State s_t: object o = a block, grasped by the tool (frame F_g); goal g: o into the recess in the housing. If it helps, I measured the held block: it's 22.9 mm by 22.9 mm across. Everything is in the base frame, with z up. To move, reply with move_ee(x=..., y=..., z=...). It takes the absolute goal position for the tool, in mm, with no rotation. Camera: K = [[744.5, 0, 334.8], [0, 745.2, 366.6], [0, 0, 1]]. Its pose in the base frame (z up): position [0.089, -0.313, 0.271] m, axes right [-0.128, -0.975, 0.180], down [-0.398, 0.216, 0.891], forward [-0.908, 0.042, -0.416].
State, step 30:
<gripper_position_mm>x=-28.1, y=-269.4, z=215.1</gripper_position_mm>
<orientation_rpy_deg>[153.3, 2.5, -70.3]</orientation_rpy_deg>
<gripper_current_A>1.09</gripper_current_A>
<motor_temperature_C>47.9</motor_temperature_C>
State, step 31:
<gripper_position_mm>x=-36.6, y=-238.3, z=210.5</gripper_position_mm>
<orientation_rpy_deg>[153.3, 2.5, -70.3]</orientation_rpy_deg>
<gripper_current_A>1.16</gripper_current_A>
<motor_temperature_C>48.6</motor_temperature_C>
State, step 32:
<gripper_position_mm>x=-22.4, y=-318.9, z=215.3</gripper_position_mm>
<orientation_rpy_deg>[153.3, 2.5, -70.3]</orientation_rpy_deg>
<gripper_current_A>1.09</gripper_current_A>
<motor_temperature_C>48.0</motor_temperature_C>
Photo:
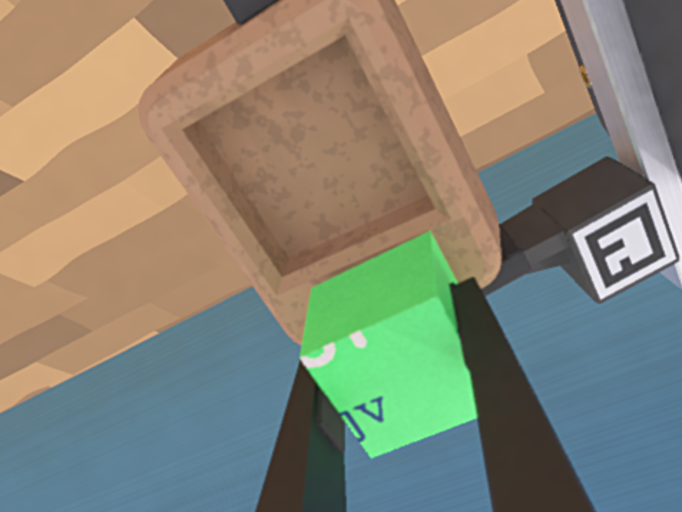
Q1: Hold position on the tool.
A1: move_ee(x=-22.4, y=-318.9, z=215.3)
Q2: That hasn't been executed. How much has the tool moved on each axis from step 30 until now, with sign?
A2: x=5.7, y=-49.5, z=0.2
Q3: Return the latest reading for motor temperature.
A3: 48.0 C
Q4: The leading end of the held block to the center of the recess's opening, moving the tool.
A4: move_ee(x=-1.0, y=-308.6, z=198.8)
